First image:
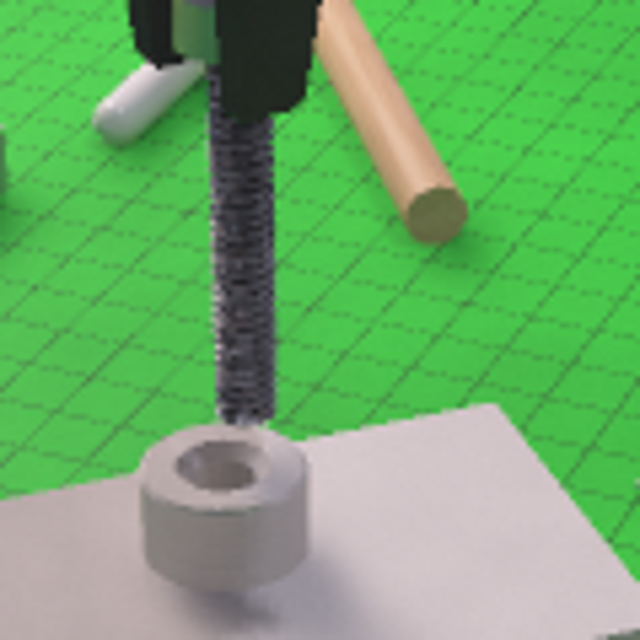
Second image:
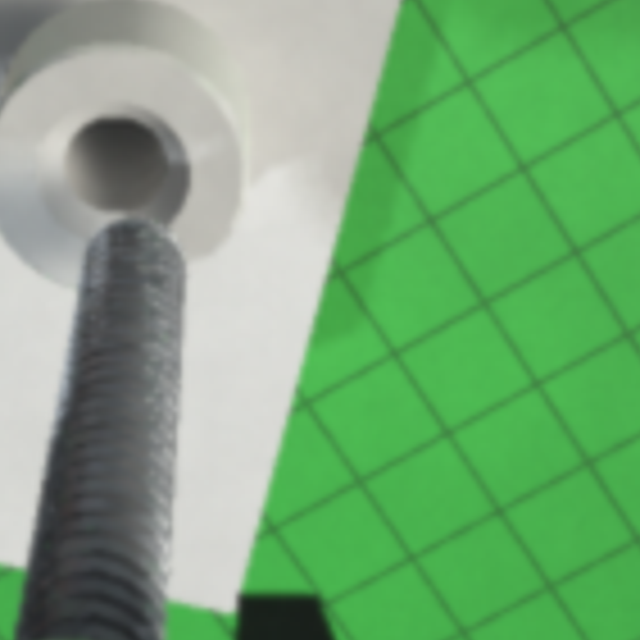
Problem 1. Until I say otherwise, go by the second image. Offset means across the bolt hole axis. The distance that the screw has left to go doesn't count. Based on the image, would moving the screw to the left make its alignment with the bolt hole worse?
No
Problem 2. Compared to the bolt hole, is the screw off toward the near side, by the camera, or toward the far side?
Toward the far side, 3 mm.
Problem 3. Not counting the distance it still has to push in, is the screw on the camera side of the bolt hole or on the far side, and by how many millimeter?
On the far side, 3 mm.
